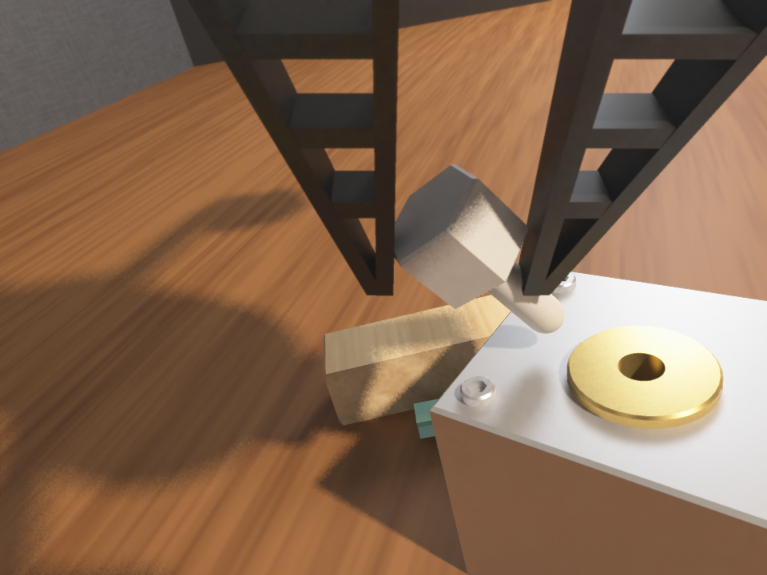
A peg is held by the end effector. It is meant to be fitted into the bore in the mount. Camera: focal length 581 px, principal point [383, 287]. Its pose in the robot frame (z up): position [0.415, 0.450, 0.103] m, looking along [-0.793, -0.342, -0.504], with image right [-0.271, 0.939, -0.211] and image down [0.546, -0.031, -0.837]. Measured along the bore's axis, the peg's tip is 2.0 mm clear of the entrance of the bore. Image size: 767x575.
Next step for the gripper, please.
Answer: Tilt the peg's top 31° right and 17° away from the camera, pivoting on its tip. Move the peg 0.0117 m right and 0.0075 m toward the camera. Then guide it straight in.

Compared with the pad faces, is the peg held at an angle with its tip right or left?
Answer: Right

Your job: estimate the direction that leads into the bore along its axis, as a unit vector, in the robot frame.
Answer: [0.00, 0.00, -1.00]

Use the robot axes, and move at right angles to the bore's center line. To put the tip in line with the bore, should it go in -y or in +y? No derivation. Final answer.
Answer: +y

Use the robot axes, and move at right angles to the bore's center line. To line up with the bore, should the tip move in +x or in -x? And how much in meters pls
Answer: 0.0075 m +x

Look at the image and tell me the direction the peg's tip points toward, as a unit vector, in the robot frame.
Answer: [-0.25, 0.51, -0.82]
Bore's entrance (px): [641, 366]
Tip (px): [556, 324]
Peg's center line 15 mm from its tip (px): [495, 271]
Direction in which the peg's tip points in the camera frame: [0.72, 0.54, 0.44]
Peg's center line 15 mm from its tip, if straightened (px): [549, 240]
